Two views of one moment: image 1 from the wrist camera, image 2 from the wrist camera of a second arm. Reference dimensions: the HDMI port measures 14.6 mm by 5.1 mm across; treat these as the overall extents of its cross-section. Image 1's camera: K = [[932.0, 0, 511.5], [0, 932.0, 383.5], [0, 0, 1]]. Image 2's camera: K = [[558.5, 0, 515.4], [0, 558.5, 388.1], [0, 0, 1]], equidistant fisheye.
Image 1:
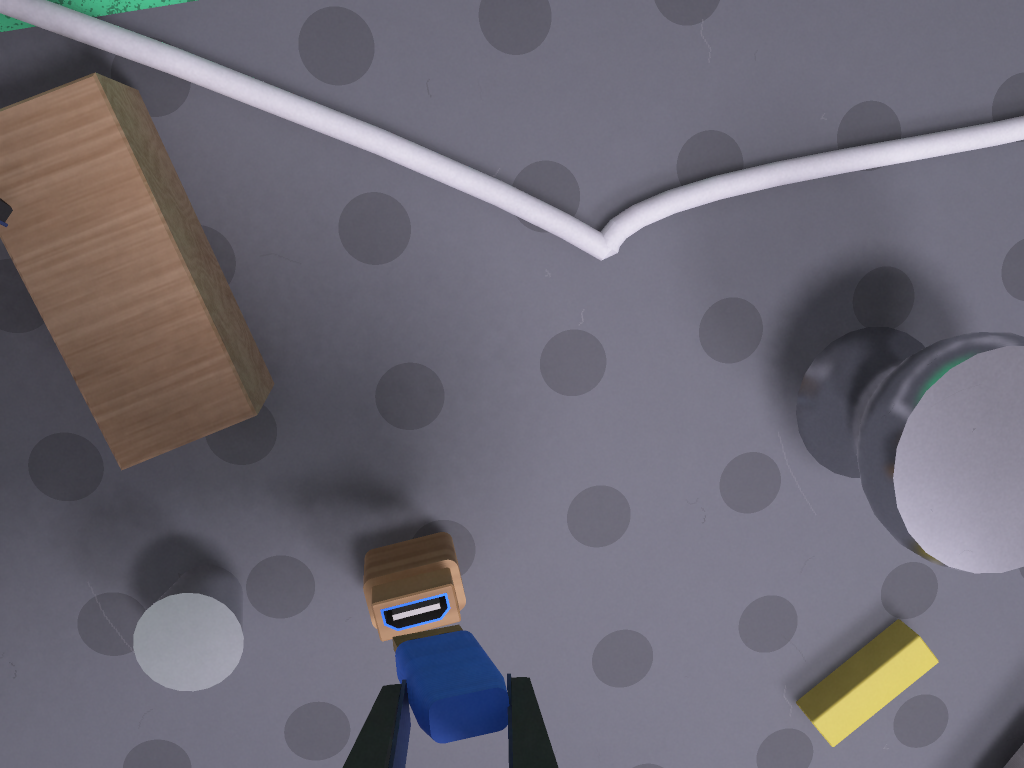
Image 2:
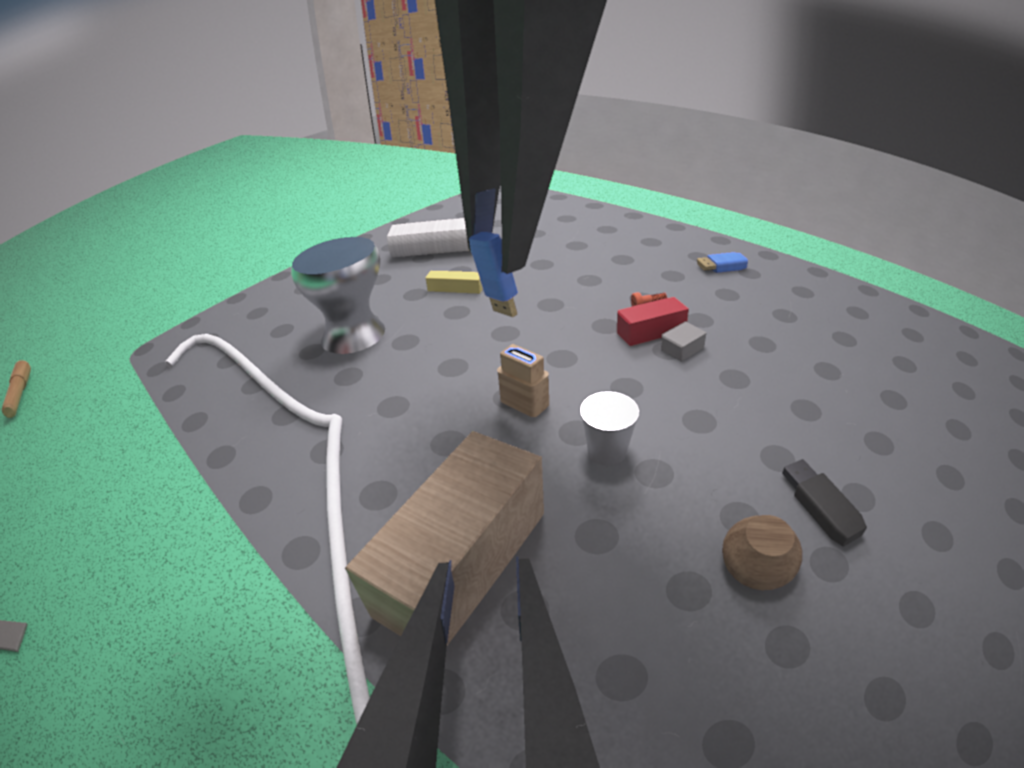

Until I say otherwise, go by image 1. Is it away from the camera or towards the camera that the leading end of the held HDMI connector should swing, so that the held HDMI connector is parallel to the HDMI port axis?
towards
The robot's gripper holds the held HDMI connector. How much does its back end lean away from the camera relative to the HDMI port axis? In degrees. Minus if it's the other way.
-6.1
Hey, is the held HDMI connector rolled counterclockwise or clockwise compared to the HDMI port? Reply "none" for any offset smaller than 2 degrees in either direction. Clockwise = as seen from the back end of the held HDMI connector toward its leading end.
clockwise
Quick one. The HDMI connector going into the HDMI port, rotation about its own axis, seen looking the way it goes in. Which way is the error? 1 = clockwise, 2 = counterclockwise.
1
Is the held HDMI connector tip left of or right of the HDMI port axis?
right
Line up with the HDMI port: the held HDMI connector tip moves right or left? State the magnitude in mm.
left, 1.7 mm
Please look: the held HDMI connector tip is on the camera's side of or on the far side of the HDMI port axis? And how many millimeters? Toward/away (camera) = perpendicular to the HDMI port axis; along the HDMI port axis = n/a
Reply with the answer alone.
camera's side, 5.5 mm
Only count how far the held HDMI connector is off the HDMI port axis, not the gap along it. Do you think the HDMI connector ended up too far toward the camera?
Yes
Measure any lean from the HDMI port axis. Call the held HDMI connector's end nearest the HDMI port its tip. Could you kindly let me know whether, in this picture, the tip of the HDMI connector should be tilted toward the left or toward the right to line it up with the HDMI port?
The tip should be tilted toward the right.
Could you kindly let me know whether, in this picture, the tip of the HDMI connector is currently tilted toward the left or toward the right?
The tip is tilted toward the left.
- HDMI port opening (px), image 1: (416, 613)
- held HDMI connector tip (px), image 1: (426, 640)
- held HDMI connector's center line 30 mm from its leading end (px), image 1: (460, 699)
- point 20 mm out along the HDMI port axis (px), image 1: (420, 654)
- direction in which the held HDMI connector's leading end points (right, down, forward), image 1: [-0.29, -0.08, 0.95]
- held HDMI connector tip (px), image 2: (506, 312)
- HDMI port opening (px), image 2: (521, 354)
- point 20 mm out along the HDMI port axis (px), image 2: (519, 318)
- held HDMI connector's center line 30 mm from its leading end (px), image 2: (488, 250)
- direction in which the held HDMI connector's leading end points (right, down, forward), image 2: [0.25, 0.79, 0.56]
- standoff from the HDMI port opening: 24.7 mm
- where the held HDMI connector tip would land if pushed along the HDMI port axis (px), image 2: (510, 358)
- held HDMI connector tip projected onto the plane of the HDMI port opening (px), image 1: (421, 590)
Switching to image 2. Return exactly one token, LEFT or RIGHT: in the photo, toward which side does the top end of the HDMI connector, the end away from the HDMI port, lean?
LEFT
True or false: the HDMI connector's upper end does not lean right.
true
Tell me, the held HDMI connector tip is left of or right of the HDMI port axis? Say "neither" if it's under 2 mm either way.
left
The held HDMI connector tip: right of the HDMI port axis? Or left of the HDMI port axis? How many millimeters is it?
left, 5.3 mm
